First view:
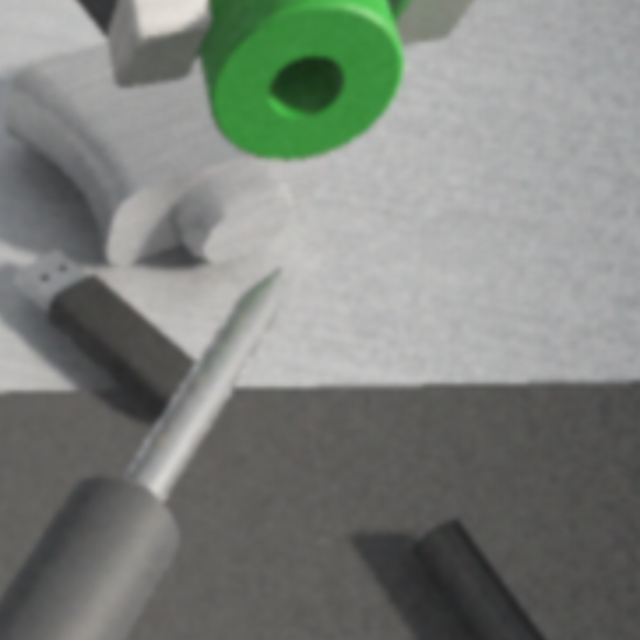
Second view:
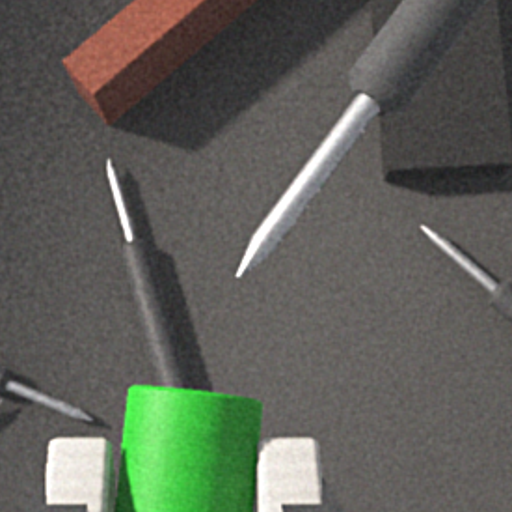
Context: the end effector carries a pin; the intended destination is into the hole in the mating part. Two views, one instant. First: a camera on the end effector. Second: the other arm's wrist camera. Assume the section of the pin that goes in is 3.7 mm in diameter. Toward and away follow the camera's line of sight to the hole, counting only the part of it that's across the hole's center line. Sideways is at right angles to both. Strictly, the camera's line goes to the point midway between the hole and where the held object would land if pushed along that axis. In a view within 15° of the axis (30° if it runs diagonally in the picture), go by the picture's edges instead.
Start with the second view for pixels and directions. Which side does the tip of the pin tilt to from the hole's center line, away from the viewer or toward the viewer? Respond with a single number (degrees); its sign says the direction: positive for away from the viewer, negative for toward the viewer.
0
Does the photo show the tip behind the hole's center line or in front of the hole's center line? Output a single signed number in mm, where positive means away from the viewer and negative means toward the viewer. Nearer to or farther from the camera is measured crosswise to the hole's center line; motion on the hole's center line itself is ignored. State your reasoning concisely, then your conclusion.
The second view: tip at (238, 277), hole at (196, 393)
The first view: tip at (281, 269), hole at (306, 87)
Let g be the gap along the axis, d the offset away from the second view's camera, and s the offset to the right in the second view
s ≈ 3.8 mm
In the second view it looks 15.8 mm out along the axis: 1.0 g - 0.05 d = 15.8
In the first view it looks 13.9 mm out along the axis: 0.62 g + 0.74 d - 0.27 s = 13.9
Solving: g = 16.1 mm, d = 6.7 mm
So: 6.7
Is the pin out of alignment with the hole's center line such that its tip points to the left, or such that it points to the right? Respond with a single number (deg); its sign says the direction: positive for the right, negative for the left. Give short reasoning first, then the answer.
Tip at (238, 277)
30 mm back along its center line: (368, 102)
If it were straight, that would be at (260, 63)
The difference has a component of 111.6 px to the right
At about 7.32 px/mm, that's 111.6 / 7.32 = 15.2 mm
Its rear end leans asin(15.2 / 30) = 30° that way, so its tip points to the left
So: -30
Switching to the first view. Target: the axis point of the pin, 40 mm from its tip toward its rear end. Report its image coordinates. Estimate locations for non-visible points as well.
(77, 594)
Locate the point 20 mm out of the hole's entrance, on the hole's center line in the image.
(347, 237)
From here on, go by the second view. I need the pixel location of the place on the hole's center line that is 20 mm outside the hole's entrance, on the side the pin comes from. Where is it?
(213, 235)
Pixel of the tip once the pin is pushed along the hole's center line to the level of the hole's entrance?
(225, 399)
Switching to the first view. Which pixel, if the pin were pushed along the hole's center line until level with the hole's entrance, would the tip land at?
(253, 150)
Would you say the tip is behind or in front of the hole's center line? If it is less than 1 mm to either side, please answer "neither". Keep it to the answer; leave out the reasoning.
behind
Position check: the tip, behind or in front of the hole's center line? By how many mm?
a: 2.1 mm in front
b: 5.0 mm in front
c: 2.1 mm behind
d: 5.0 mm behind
d
